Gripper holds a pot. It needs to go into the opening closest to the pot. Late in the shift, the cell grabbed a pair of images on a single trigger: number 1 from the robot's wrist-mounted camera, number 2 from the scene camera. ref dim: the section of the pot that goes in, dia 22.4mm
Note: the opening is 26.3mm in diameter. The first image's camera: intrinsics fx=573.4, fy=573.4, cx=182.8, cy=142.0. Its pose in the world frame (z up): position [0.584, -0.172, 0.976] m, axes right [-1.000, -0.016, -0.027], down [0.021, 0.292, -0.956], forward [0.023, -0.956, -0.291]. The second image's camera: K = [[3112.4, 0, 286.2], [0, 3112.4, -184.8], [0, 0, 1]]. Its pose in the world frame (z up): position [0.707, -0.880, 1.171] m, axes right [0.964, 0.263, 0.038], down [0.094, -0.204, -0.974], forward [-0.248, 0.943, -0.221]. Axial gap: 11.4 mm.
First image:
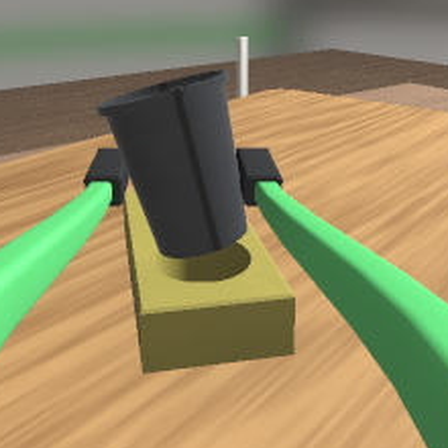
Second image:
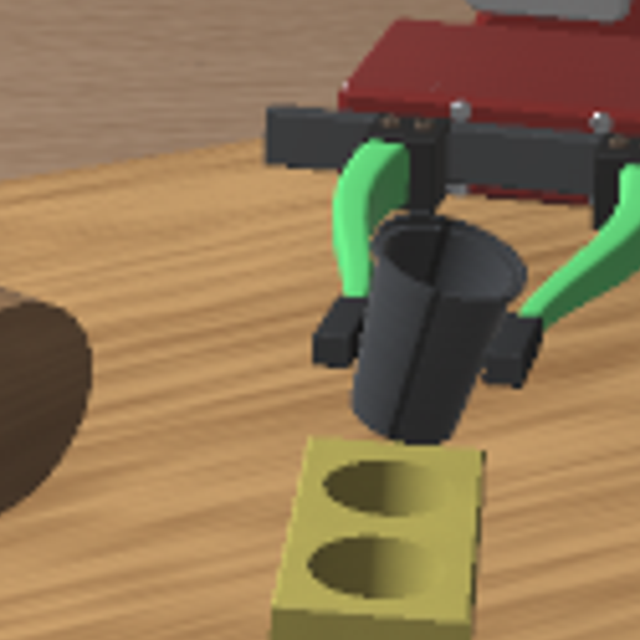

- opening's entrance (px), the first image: [202, 257]
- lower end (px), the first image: [202, 237]
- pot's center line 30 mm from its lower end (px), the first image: [170, 120]
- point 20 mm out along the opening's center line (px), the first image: [200, 187]
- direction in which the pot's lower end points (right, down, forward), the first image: [0.26, 0.95, 0.18]
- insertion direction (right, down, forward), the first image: [0.03, 0.96, 0.29]
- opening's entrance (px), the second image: [388, 487]
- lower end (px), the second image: [403, 413]
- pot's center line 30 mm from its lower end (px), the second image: [440, 289]
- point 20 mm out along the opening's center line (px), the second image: [393, 394]
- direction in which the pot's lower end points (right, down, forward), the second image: [-0.24, 0.90, 0.37]
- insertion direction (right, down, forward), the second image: [-0.04, 0.97, 0.22]
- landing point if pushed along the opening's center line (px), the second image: [400, 465]
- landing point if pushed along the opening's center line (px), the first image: [203, 278]
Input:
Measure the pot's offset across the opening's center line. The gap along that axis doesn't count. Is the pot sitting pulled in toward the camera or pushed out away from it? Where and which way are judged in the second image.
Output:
Pushed out away from the camera, 11.0 mm.
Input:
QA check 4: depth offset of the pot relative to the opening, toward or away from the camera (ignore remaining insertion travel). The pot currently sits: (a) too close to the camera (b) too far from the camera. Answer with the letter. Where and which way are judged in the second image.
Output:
b
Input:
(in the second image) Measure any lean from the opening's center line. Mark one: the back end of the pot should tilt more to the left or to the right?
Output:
left
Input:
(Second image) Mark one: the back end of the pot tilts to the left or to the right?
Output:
right
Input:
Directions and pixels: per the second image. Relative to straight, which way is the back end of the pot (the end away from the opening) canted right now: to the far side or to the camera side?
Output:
Camera side
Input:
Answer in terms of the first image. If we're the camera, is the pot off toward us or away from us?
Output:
toward us
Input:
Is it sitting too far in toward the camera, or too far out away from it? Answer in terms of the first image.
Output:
Too far in toward the camera
